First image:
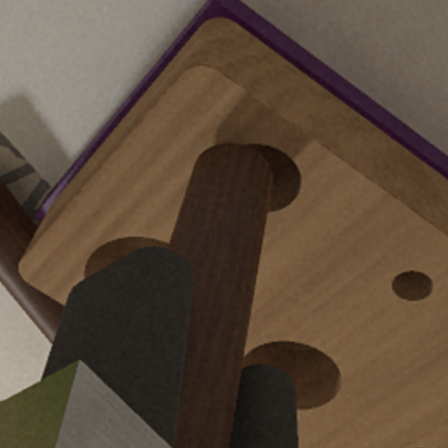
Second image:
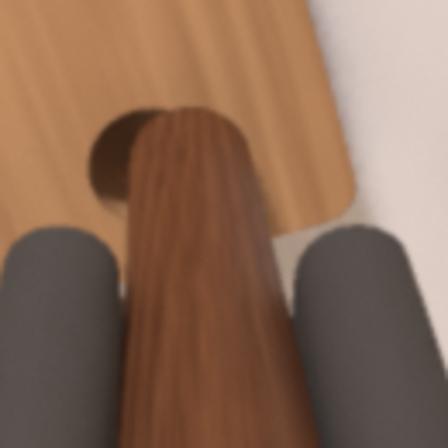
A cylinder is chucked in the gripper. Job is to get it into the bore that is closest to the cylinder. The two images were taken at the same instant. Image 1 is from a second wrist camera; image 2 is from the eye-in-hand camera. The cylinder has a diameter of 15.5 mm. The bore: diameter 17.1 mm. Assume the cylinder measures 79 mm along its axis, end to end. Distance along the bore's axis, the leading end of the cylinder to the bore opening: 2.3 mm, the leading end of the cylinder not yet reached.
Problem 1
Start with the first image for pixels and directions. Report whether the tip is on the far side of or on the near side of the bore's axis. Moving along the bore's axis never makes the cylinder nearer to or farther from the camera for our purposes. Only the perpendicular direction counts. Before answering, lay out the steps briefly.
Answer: The first image: tip at (233, 172), bore at (258, 179)
The second image: tip at (190, 160), bore at (152, 169)
Let g be the gap along the axis, d the offset away from the first image's camera, and s the offset to the right in the first image
s ≈ -4.9 mm
In the first image it looks -0.3 mm out along the axis: 0.62 g + 0.79 d + 0.02 s = -0.3
In the second image it looks -1.1 mm out along the axis: 0.37 g - 0.65 d + 0.66 s = -1.1
Solving: g = 2.2 mm, d = -2.0 mm
Answer: near side
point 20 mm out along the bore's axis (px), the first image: (244, 248)
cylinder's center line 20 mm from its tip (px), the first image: (216, 242)
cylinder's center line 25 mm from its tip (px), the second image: (198, 244)
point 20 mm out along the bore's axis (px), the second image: (152, 233)
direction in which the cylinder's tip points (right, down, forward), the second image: [0.00, -0.53, 0.85]
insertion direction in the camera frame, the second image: [0.00, -0.53, 0.85]
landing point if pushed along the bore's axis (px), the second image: (189, 154)
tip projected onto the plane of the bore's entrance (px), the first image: (235, 165)
